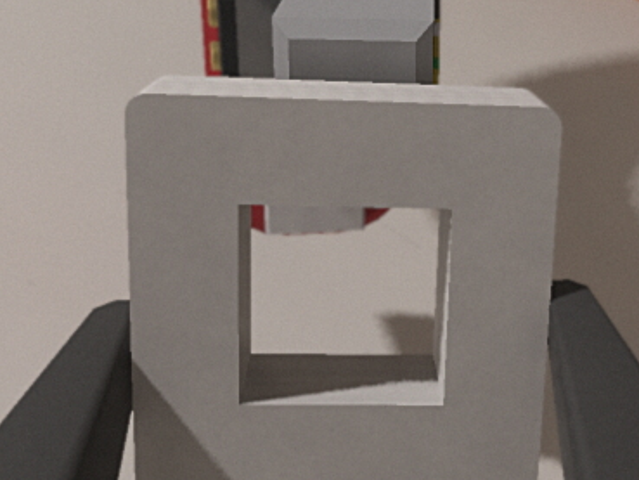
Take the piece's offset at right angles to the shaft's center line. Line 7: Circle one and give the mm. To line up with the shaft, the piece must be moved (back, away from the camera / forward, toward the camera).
Forward, toward the camera, 14 mm

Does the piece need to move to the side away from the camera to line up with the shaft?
No

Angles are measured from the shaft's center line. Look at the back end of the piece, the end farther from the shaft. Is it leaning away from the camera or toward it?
Toward it

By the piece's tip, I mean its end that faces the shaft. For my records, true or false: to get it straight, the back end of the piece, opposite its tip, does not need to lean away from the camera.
False

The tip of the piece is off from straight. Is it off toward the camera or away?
away

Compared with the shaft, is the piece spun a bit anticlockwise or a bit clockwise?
clockwise

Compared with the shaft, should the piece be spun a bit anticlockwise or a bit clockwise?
anticlockwise

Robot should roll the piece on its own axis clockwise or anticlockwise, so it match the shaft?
anticlockwise

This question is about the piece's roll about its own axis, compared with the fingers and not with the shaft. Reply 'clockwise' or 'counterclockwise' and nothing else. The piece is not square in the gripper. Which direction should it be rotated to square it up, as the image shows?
counterclockwise

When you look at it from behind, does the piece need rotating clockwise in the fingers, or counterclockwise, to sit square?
counterclockwise

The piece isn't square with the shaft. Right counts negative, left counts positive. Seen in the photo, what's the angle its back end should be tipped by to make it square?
2°
